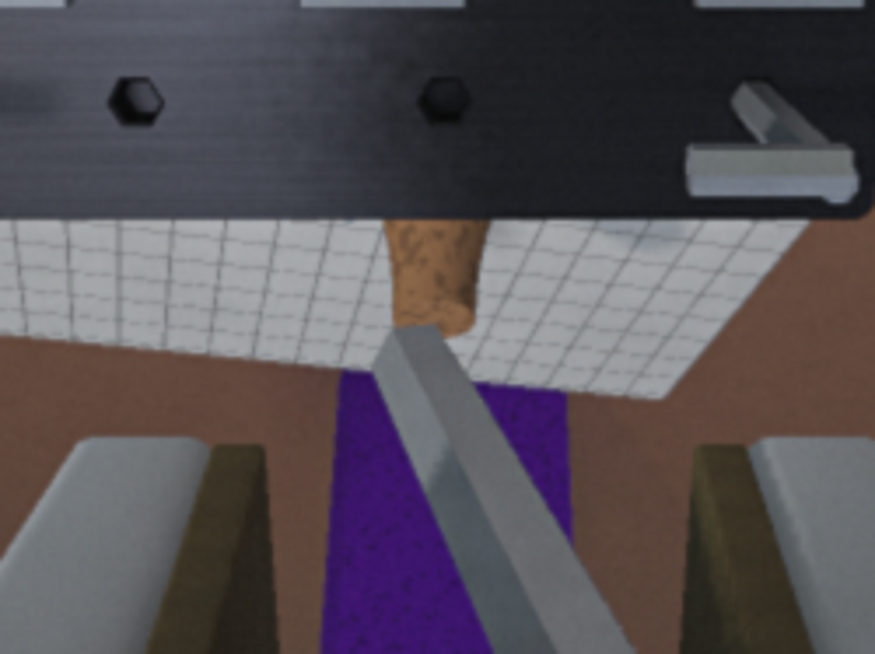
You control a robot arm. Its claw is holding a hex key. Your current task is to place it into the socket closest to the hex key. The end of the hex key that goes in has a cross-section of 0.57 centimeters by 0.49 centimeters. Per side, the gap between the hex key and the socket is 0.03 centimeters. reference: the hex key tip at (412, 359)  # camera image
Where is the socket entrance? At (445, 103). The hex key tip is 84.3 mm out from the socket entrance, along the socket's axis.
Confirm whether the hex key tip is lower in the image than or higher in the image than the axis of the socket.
higher
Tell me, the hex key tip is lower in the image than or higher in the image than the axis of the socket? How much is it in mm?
1.8 mm higher
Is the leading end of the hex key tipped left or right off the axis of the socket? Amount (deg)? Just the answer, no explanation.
14.3° left
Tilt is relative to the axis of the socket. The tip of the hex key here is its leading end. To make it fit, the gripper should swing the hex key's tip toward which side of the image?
Right
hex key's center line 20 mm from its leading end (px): (491, 511)
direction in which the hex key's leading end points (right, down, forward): [-0.25, -0.20, 0.95]
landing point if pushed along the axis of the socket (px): (445, 89)
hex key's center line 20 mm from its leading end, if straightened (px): (392, 526)
